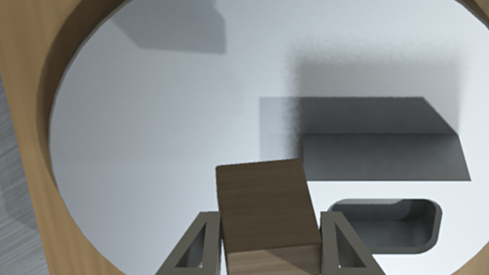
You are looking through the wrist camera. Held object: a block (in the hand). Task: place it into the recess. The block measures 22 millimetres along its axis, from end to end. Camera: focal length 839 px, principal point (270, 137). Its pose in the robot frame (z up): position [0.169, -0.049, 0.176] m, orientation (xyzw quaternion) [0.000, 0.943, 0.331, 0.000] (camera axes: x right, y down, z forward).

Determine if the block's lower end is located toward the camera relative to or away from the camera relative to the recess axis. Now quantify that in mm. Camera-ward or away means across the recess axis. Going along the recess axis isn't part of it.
24.5 mm toward
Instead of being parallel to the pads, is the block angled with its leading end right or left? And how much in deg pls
8° left
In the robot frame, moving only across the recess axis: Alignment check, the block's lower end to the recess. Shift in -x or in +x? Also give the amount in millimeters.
26.3 mm -x
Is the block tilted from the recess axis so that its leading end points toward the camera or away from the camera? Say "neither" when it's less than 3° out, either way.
neither
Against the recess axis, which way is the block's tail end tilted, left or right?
Right
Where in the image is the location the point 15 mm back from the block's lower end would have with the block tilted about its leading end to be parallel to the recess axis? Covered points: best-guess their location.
(257, 234)
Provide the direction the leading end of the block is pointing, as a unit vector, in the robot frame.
[0.14, 0.00, -0.99]
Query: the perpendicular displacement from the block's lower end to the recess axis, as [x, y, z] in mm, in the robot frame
[-26.3, 22.1, 0.0]
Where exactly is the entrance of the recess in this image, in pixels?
(382, 227)
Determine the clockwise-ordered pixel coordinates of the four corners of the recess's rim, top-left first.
(332, 202), (439, 202), (430, 251), (329, 251)
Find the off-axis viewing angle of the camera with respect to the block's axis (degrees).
42
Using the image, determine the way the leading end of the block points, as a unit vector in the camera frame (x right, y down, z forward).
[-0.14, -0.62, 0.77]
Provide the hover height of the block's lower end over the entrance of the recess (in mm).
9.0
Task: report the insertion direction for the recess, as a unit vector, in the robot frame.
[0.00, 0.00, -1.00]
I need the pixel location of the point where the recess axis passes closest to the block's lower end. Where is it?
(387, 258)
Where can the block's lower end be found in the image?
(258, 177)
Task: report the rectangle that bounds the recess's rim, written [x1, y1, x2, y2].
[329, 202, 439, 251]
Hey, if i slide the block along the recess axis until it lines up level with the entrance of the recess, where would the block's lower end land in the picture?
(259, 147)
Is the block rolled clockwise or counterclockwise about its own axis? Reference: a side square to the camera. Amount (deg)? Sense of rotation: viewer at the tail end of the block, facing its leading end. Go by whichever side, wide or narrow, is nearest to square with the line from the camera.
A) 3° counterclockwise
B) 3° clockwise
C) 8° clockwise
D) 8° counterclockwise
C
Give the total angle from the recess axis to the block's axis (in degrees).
8
